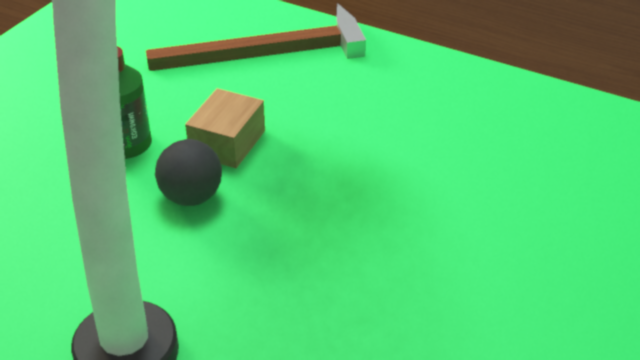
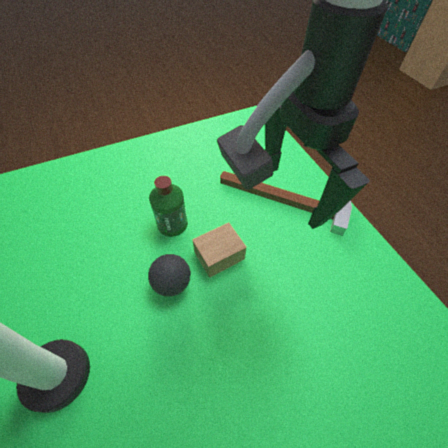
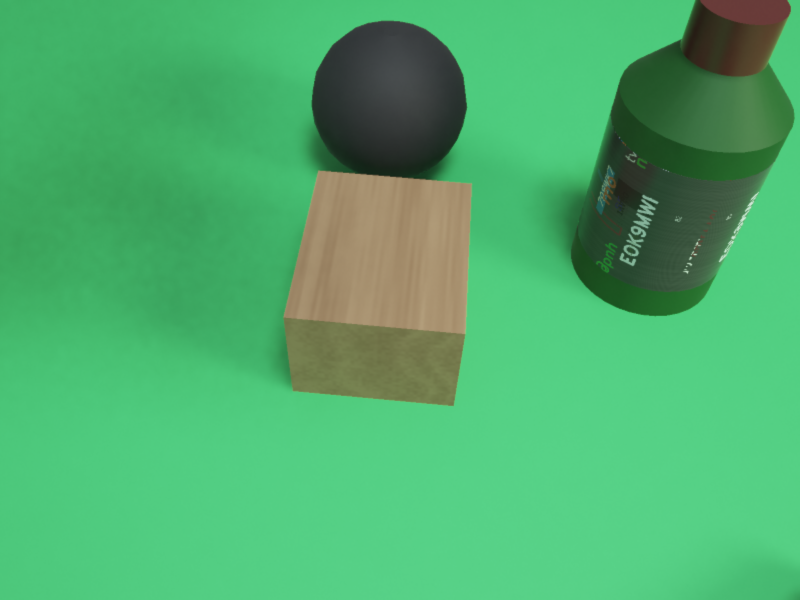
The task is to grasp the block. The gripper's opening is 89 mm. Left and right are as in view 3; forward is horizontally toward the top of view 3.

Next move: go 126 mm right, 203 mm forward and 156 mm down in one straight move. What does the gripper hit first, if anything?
The ball
